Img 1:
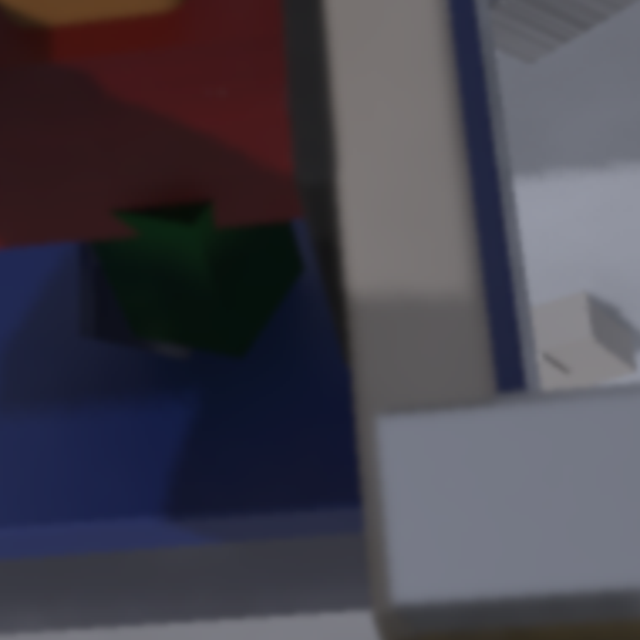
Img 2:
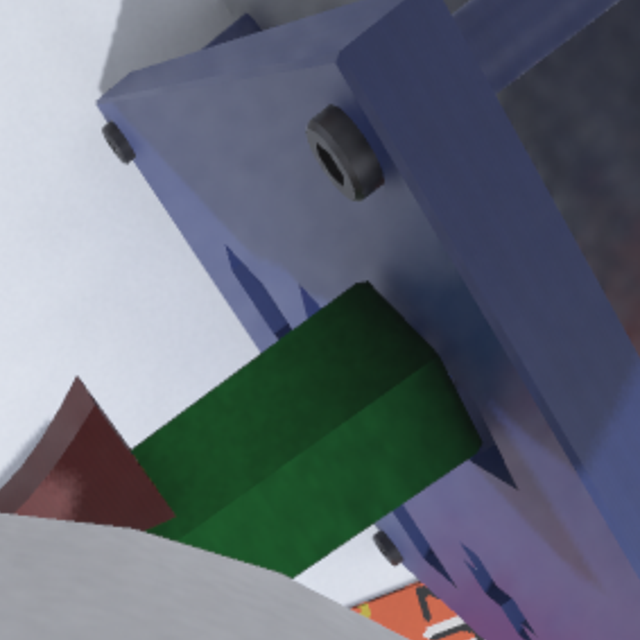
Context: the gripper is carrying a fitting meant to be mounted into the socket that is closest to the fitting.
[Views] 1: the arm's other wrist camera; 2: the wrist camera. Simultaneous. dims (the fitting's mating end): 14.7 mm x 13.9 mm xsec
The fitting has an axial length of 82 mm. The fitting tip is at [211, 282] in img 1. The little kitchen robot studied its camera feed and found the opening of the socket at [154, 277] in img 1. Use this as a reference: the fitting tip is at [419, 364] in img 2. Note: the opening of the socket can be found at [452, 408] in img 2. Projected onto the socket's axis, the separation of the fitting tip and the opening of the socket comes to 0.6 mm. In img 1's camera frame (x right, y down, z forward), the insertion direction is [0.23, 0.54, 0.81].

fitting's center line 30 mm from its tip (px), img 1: [137, 85]
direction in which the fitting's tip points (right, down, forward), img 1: [0.23, 0.54, 0.81]
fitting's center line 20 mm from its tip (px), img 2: [185, 531]
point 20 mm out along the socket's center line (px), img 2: [222, 568]
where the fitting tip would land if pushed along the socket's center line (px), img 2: [426, 359]
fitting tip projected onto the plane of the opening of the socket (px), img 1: [212, 285]
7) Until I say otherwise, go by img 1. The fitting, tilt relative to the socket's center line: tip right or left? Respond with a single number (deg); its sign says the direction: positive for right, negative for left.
0
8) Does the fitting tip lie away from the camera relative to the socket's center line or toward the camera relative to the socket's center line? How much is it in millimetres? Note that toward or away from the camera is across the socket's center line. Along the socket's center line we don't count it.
toward, 2.6 mm
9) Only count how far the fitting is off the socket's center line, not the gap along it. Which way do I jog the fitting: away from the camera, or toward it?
away
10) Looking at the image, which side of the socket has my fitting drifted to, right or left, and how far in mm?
Right, 4.1 mm
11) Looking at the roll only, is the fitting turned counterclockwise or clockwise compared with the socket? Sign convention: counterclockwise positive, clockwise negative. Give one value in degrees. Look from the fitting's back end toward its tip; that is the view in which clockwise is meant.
0
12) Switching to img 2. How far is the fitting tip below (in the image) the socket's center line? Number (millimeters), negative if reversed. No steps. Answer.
-3.9
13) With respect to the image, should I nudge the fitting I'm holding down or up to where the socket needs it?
down
